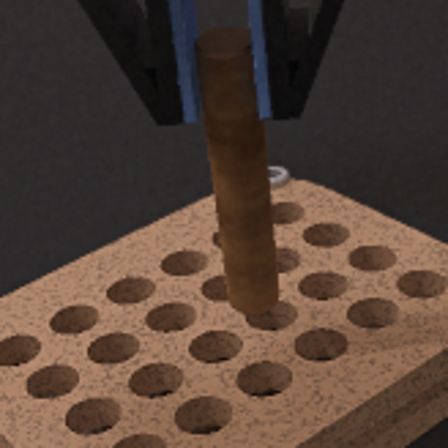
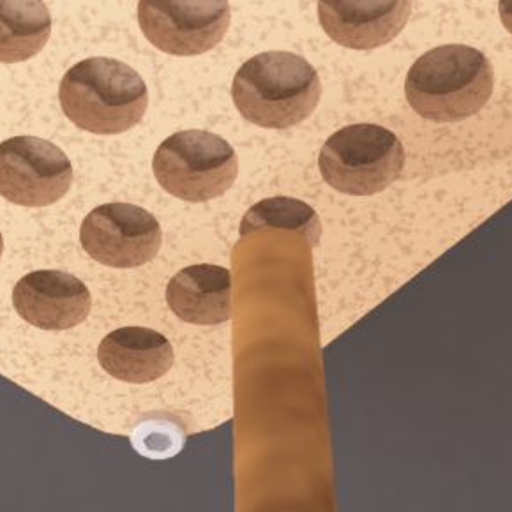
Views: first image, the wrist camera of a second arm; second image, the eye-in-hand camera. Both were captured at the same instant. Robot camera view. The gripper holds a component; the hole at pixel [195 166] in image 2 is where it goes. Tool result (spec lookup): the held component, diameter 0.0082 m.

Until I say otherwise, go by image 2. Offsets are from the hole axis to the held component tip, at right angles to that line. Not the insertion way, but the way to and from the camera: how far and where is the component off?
2.6 mm too far from the camera
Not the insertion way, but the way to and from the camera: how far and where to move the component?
2.6 mm closer to the camera
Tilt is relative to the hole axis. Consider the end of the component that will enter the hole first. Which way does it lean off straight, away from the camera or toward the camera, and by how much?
Toward the camera, 10°
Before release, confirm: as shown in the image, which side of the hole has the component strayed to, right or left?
Right
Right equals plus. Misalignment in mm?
7.8 mm
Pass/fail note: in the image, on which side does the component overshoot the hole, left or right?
Right
